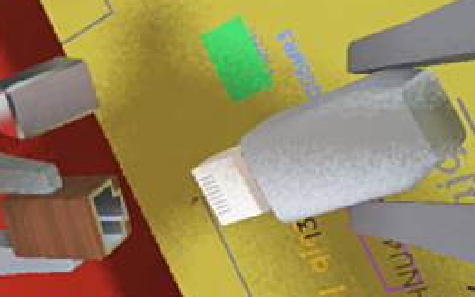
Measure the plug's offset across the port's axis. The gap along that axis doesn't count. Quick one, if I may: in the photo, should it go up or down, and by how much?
Down, 4.9 mm
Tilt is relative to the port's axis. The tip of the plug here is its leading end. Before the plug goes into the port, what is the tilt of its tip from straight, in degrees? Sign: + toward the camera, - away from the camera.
-16°
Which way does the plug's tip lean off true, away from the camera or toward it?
Away
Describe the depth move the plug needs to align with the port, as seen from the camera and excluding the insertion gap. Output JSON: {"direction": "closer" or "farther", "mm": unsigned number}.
{"direction": "farther", "mm": 3.4}
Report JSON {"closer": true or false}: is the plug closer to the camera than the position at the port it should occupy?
{"closer": true}
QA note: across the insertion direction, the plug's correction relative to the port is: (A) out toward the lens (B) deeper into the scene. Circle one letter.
B
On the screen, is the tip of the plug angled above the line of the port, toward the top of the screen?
No
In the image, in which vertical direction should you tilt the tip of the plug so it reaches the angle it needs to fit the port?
Up
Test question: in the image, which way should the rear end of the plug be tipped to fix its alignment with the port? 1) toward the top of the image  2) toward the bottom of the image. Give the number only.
2
